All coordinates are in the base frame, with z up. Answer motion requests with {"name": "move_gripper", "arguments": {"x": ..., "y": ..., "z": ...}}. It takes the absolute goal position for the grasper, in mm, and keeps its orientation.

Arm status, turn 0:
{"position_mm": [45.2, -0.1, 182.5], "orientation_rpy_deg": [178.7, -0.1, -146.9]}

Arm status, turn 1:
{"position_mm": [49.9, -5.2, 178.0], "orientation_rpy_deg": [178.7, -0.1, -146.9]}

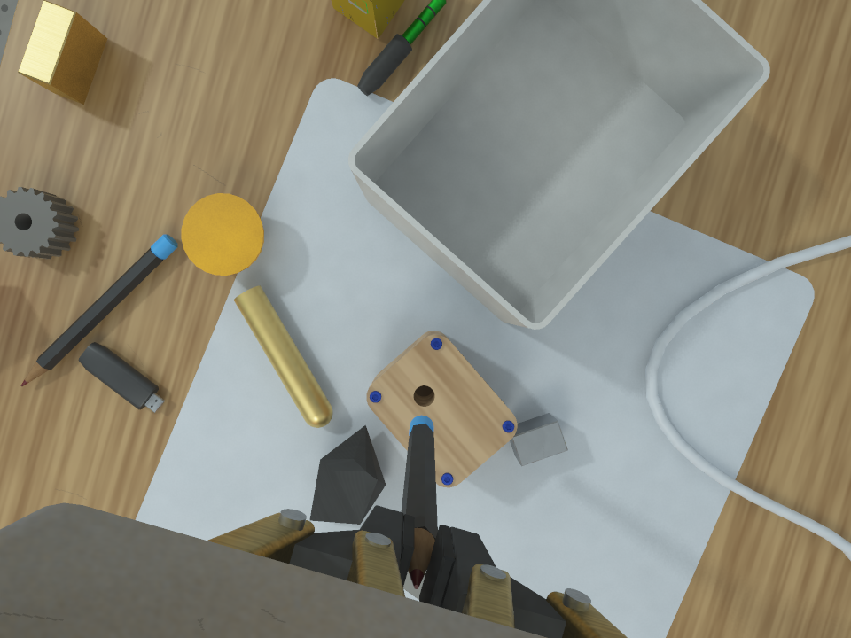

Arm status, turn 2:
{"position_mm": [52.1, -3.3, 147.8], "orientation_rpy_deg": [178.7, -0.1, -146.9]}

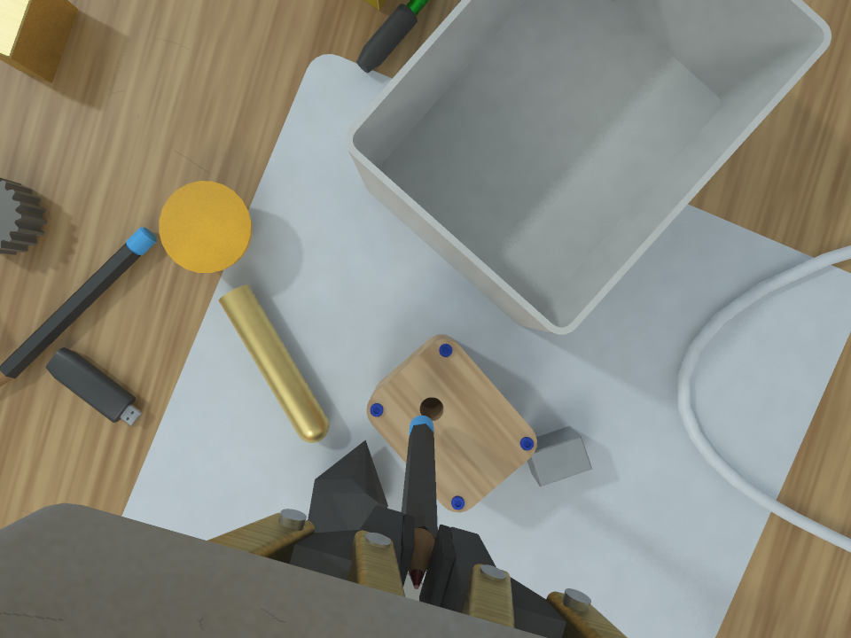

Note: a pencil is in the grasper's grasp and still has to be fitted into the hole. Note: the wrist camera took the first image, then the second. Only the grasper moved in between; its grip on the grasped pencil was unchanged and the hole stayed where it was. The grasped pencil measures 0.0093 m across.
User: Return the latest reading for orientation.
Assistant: [178.7, -0.1, -146.9]
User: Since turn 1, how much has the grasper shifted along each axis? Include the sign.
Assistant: [2.2, 1.9, -30.2]
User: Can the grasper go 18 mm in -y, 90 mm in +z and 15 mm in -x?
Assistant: {"name": "move_gripper", "arguments": {"x": 37.1, "y": -21.3, "z": 237.8}}
